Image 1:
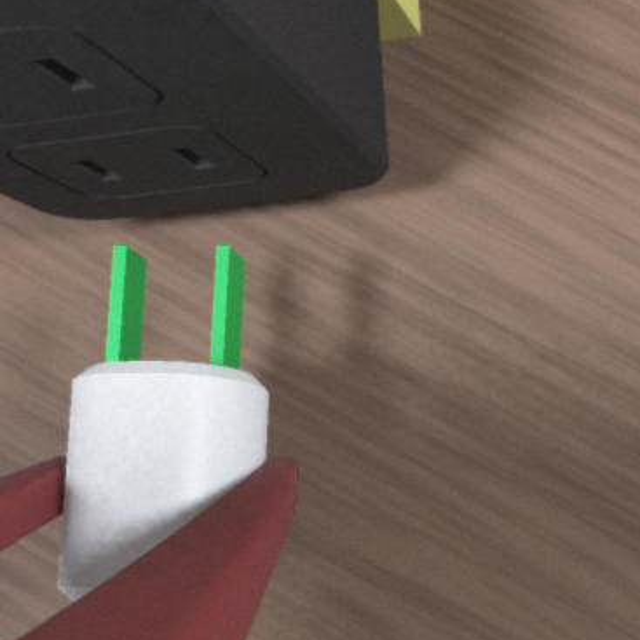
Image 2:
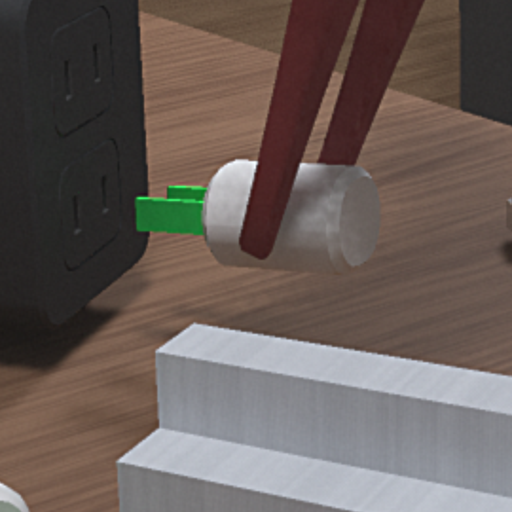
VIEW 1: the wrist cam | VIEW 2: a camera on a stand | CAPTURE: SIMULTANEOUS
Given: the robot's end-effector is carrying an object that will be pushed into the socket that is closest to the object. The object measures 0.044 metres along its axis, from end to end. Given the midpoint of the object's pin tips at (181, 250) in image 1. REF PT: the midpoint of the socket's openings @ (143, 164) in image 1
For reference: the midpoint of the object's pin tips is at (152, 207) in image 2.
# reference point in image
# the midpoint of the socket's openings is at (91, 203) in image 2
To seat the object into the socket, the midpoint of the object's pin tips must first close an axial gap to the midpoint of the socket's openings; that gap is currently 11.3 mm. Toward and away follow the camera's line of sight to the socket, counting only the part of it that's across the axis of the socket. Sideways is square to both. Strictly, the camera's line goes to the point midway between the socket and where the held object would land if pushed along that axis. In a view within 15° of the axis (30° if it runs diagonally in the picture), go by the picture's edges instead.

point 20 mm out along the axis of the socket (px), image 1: (150, 319)
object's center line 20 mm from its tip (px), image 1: (172, 406)
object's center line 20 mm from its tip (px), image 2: (244, 213)
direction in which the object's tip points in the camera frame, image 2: [-0.87, -0.03, 0.49]
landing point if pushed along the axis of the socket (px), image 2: (100, 202)
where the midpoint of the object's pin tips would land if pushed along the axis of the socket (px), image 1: (177, 164)

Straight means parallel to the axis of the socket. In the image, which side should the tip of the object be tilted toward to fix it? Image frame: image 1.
Left

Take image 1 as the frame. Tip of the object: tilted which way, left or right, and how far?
5.7° to the right

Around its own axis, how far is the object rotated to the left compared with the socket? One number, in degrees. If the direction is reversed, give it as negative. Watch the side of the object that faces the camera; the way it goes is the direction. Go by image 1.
-7.0

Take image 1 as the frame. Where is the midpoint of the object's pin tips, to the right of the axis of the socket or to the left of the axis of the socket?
right

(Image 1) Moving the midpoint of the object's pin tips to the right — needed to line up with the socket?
no

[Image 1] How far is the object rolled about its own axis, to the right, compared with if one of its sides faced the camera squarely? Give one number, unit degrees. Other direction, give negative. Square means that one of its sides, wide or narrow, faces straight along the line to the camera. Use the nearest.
-21.7

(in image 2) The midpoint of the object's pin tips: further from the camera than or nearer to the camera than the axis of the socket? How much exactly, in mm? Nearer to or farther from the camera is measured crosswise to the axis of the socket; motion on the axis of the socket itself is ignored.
further, 4.1 mm

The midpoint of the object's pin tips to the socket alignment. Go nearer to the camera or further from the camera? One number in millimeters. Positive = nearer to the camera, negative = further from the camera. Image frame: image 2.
+4.1

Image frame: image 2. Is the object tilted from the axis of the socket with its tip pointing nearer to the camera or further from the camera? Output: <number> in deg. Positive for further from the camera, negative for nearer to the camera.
+5.6
